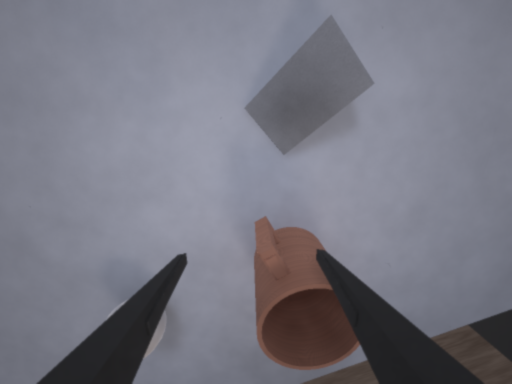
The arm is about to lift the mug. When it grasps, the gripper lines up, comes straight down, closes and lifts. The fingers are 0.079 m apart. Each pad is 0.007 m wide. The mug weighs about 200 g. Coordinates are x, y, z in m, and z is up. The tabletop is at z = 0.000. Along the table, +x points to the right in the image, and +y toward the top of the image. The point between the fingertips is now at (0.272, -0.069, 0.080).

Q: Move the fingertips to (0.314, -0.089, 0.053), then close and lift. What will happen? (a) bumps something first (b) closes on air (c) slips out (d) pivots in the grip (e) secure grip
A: e

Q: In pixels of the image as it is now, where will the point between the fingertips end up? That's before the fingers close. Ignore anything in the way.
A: (305, 255)

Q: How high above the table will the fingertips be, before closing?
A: 0.053 m

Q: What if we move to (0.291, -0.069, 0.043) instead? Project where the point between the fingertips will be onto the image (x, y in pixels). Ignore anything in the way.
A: (275, 227)

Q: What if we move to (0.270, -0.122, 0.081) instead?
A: (249, 323)

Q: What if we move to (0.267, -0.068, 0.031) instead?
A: (245, 220)

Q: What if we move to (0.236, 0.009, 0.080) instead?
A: (179, 119)

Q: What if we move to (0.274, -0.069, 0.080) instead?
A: (255, 255)

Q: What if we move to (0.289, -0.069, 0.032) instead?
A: (271, 221)

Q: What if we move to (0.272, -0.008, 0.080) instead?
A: (251, 155)
